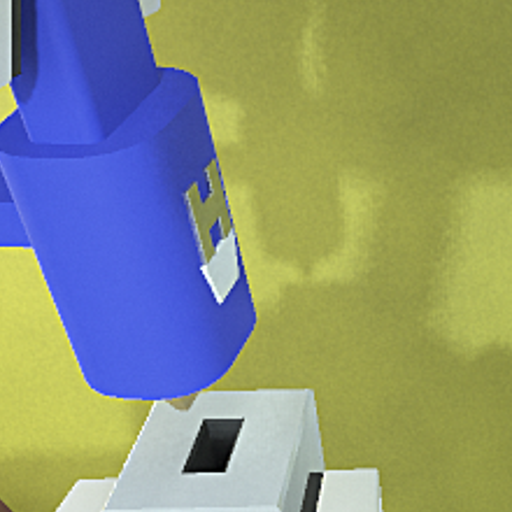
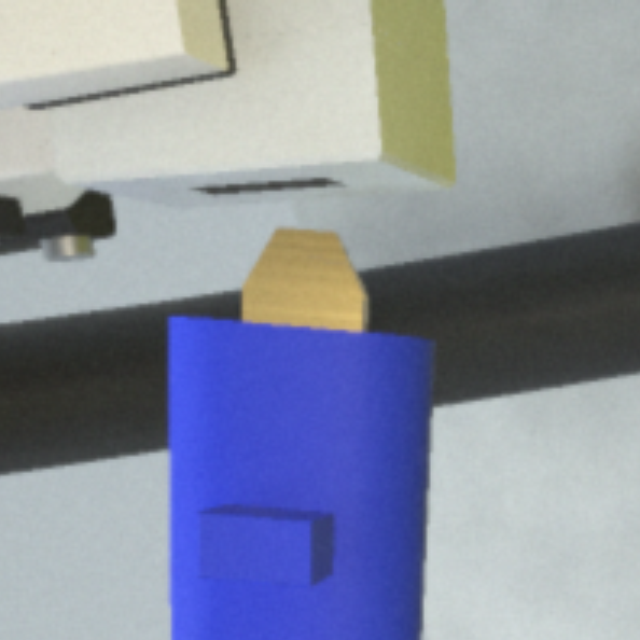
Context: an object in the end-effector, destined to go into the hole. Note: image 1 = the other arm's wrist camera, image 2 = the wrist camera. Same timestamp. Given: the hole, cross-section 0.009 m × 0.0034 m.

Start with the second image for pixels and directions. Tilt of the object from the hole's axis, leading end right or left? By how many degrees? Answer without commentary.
right, 7.0 degrees
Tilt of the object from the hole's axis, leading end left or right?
right
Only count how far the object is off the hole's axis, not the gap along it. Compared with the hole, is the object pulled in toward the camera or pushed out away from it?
Pulled in
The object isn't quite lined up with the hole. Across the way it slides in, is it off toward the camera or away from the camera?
toward
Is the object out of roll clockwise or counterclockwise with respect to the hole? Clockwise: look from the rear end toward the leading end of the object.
clockwise
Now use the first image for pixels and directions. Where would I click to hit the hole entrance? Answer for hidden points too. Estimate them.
(214, 444)
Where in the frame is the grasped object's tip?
(190, 398)
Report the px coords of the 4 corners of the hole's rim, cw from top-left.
(206, 420), (240, 420), (222, 470), (185, 471)
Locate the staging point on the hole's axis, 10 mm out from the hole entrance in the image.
(193, 349)
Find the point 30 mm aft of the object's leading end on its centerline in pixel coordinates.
(87, 77)
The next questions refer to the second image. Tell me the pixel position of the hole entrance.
(268, 186)
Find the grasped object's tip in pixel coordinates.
(307, 230)
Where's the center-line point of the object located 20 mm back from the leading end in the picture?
(301, 539)
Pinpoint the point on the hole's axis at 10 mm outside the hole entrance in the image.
(283, 344)
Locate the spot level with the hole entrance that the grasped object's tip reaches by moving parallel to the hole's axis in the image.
(302, 178)
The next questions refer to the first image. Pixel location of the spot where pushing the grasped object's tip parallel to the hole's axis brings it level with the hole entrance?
(196, 426)
